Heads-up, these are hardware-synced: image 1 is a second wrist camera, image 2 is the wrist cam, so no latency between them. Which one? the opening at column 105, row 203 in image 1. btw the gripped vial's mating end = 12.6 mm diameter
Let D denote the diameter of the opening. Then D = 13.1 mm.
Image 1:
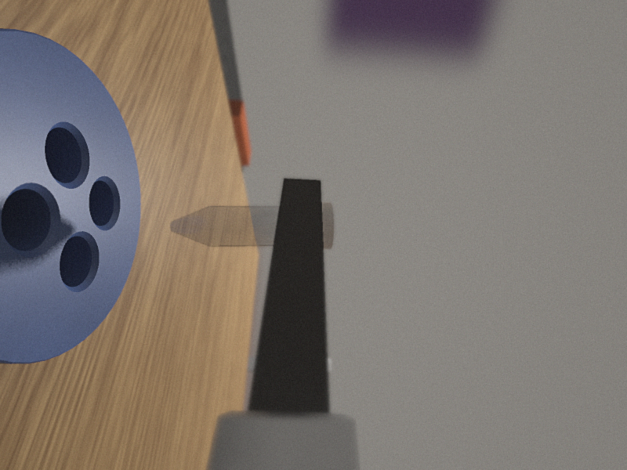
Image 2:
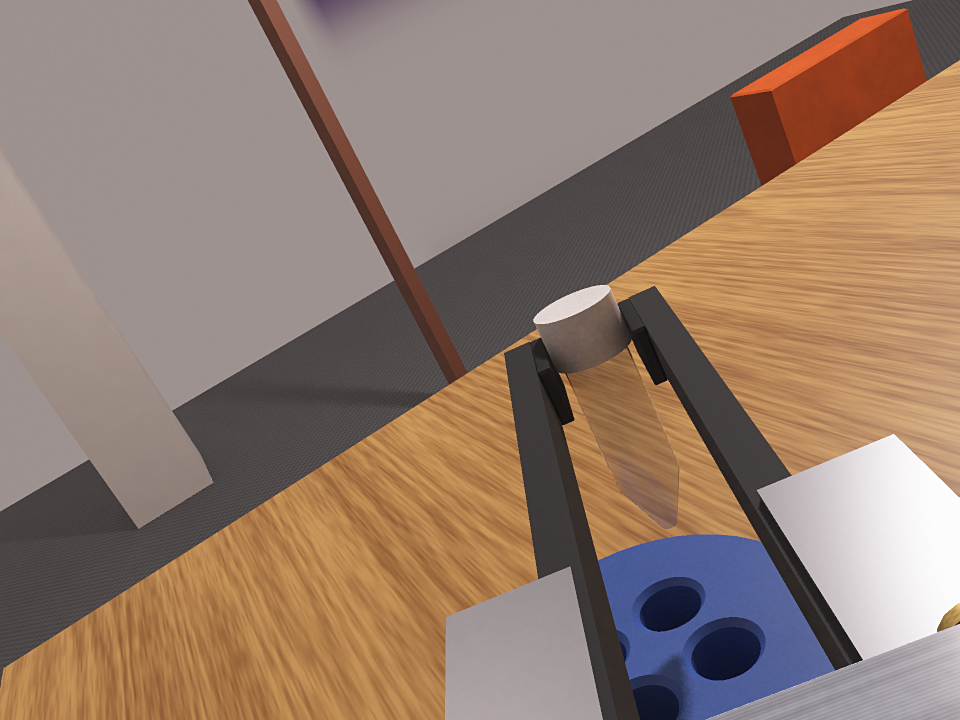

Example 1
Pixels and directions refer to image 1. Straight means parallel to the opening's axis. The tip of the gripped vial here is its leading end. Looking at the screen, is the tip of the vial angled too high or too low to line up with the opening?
Too low
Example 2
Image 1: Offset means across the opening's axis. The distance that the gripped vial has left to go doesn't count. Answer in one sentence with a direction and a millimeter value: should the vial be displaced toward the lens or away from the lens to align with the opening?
It should be displaced 3.7 mm toward the lens.
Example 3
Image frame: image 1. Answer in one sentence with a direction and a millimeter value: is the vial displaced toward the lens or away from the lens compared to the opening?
It is displaced 3.7 mm away from the lens.
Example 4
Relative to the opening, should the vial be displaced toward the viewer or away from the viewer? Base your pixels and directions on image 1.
Toward the viewer
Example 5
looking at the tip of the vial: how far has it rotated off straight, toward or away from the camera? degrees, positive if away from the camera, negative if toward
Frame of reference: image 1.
-3.9°
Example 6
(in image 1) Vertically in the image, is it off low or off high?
Low
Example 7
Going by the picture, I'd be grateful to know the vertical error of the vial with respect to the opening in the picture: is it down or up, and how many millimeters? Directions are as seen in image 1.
Down, 6.0 mm
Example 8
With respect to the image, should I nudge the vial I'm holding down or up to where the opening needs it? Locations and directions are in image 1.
up
